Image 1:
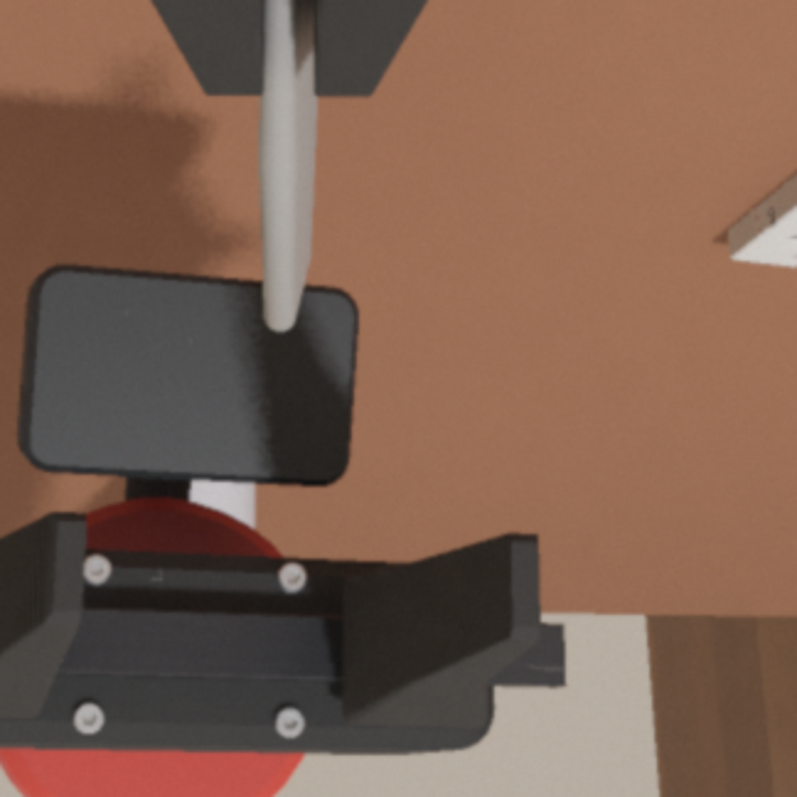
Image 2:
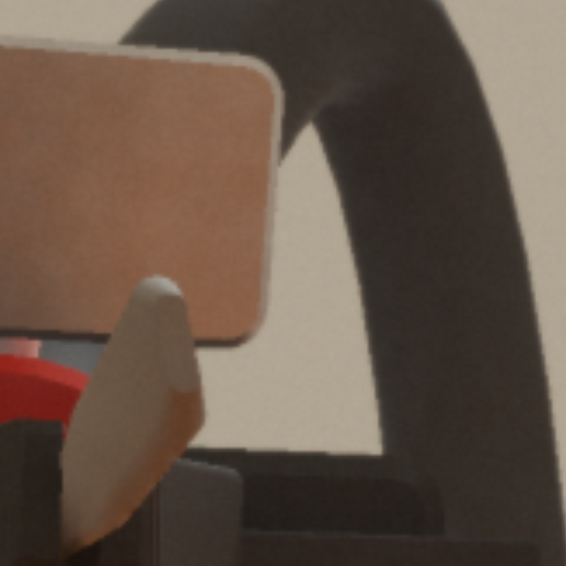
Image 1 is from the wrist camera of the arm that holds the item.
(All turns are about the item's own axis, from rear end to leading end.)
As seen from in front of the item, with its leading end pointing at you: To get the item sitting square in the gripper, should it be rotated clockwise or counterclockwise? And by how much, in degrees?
clockwise, 13 deg
